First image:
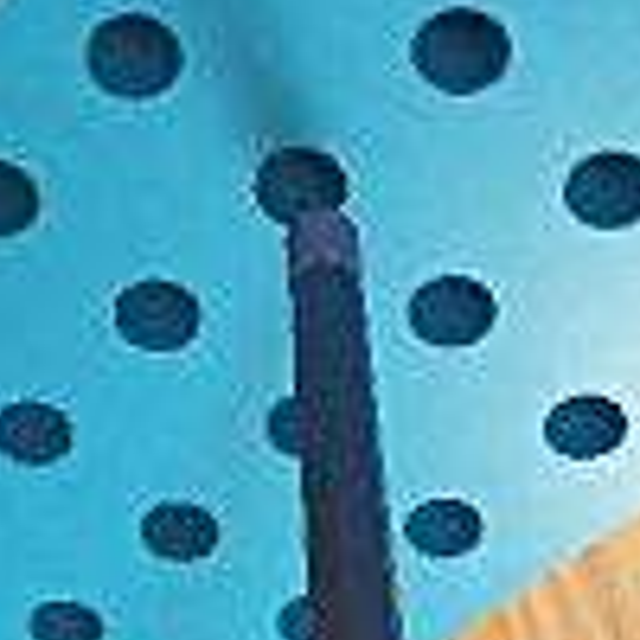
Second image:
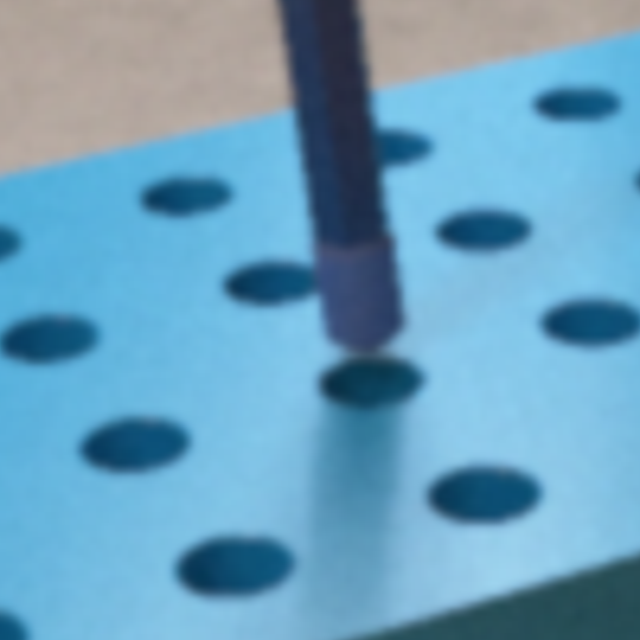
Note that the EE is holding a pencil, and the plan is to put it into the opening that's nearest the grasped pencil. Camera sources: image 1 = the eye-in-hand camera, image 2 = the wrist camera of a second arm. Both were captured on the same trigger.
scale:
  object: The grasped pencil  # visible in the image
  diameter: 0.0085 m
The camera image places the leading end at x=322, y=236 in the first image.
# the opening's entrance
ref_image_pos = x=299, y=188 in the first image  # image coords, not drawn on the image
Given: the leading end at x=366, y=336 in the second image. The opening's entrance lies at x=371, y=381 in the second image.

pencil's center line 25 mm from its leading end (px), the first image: x=332, y=352
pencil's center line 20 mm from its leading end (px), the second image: x=341, y=159
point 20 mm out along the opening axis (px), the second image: x=360, y=200
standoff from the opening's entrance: 1.9 mm
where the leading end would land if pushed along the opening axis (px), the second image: x=367, y=353
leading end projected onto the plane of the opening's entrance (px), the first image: x=322, y=227

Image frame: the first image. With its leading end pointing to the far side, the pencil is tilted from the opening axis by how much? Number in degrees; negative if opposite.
2

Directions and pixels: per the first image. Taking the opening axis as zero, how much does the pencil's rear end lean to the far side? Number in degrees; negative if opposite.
-2

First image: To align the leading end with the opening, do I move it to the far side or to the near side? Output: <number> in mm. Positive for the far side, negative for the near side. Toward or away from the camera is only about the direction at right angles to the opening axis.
-5.4

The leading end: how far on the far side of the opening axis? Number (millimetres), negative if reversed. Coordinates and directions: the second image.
6.0

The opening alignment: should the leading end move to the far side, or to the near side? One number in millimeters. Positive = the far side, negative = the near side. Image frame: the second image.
-6.0

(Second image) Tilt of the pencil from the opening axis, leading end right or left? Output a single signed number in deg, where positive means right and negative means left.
4

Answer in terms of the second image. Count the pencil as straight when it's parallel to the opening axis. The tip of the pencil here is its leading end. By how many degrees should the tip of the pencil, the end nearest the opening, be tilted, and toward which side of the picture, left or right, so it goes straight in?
4° to the left

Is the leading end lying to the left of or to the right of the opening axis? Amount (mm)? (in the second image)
0.3 mm left

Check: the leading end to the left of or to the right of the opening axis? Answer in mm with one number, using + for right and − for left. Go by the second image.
-0.3
